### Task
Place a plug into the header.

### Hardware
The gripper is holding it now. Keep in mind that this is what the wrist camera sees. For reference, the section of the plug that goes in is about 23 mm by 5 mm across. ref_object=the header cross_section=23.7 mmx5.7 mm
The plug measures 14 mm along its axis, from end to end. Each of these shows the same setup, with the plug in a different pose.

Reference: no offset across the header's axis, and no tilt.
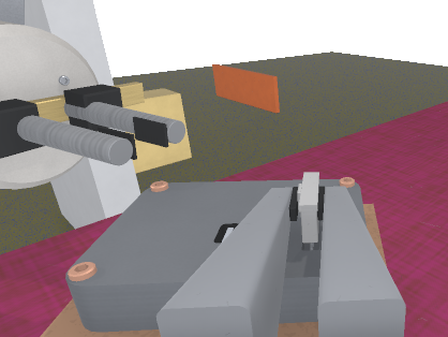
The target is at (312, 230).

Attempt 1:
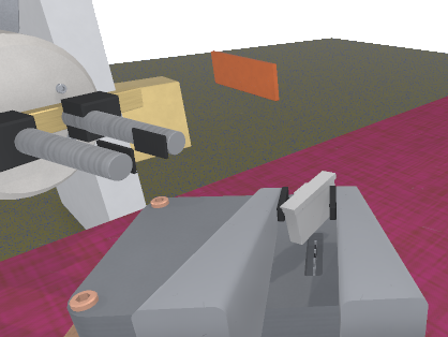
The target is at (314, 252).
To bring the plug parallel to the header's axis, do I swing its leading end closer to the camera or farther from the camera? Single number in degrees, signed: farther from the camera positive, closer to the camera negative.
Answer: -2

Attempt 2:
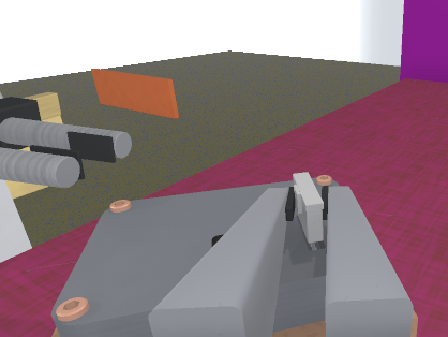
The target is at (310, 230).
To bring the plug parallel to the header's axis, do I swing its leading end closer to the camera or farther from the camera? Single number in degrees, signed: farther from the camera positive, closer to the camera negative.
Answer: 0

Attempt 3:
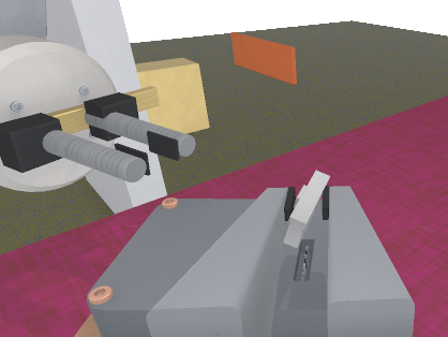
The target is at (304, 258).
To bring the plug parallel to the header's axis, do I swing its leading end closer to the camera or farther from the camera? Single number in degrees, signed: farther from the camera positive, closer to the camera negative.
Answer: -16

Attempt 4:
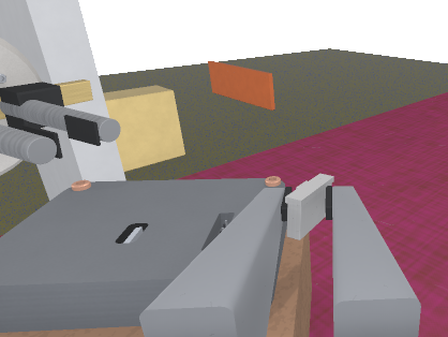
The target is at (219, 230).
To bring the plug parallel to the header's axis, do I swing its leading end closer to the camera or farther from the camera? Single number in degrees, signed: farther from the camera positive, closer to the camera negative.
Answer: 3

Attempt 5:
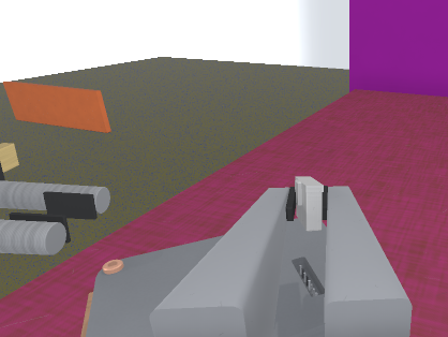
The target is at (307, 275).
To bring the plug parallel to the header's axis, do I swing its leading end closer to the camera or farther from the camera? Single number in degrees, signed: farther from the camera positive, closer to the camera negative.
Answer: 18

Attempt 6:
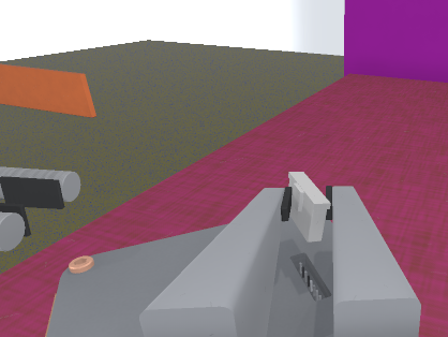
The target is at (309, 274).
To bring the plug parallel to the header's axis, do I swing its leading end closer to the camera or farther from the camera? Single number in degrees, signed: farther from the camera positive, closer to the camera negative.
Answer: 4
